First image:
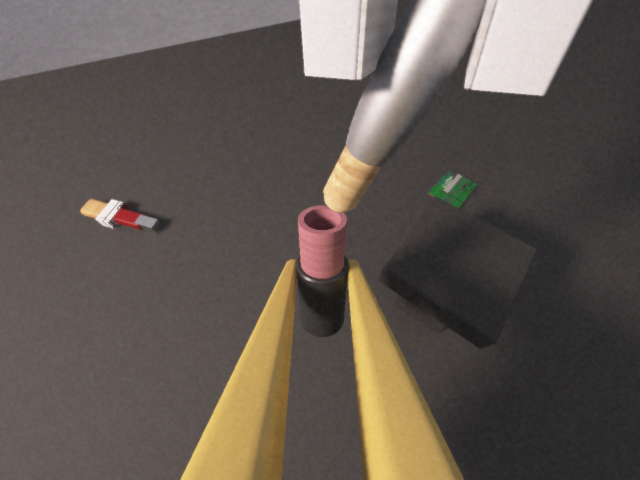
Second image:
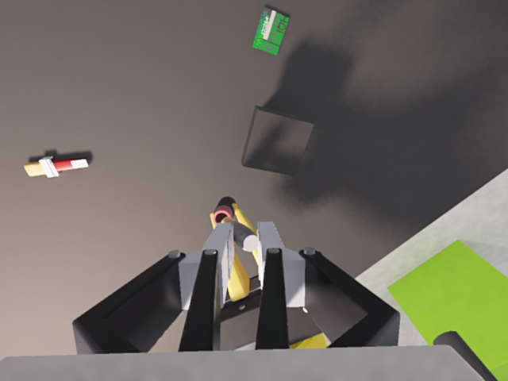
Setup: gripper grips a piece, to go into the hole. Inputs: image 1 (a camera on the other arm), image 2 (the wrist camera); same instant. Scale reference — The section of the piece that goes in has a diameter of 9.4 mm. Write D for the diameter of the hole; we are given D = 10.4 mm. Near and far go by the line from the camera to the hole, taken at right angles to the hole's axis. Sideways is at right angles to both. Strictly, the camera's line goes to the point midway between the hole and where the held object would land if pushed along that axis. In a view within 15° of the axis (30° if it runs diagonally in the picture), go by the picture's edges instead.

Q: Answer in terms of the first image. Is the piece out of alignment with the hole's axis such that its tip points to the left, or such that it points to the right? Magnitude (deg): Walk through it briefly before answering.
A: Tip at (337, 202)
30 mm back along its center line: (400, 91)
If it were straight, that would be at (341, 72)
The difference has a component of 57.7 px to the right
At about 5.22 px/mm, that's 57.7 / 5.22 = 11.1 mm
Its tail end leans asin(11.1 / 30) = 22° that way, so its tip points to the left
So: left, 22 deg
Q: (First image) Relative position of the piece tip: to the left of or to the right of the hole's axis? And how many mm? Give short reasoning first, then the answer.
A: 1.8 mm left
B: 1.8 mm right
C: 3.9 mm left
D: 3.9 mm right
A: Tip at (337, 202), hole at (322, 218)
Gap along the axis ≈ 6.6 mm
Pushed straight in, it lands at (336, 222)
Its miss has a component of 13.9 px to the right
Scale that way ≈ 3.58 px/mm
Offset = 13.9 / 3.58 = 3.9 mm
So: D
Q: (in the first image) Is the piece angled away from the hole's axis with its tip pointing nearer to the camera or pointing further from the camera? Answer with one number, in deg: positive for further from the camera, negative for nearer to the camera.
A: 9
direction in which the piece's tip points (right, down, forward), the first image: [-0.36, 0.62, 0.70]
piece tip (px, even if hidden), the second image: (226, 222)
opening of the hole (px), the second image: (221, 219)
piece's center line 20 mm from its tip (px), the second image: (235, 229)
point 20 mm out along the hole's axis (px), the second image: (218, 227)
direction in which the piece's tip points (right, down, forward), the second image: [-0.40, -0.15, 0.90]
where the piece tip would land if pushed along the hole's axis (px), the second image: (227, 219)
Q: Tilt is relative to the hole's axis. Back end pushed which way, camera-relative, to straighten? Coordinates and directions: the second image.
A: Away from the camera.
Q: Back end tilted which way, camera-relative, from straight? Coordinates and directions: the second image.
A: Toward the camera.
